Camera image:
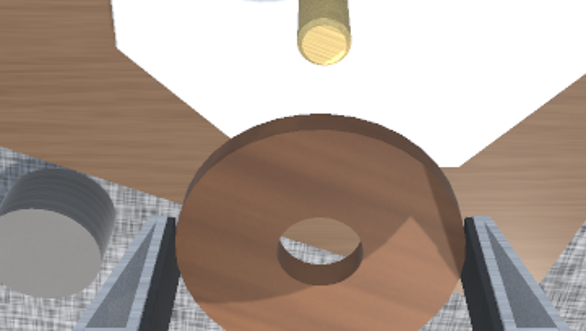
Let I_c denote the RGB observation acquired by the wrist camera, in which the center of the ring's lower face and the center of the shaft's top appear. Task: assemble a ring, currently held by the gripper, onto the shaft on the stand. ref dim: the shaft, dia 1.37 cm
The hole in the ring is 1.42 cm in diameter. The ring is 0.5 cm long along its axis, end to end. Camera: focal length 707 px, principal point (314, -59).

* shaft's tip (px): (324, 44)
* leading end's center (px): (320, 231)
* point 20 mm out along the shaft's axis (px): (325, 91)
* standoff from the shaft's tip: 60.5 mm
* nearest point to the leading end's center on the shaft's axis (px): (328, 229)
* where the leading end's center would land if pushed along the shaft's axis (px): (318, 46)
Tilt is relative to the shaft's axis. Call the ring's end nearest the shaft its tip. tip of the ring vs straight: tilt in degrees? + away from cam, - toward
+2°
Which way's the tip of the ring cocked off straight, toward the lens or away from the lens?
Away
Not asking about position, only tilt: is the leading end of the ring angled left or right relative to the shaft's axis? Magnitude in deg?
1° right
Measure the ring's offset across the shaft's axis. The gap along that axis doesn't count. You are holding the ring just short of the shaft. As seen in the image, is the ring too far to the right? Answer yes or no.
No
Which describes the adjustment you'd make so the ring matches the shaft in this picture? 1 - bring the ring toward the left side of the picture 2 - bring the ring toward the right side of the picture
2
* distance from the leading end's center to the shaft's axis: 1.5 mm
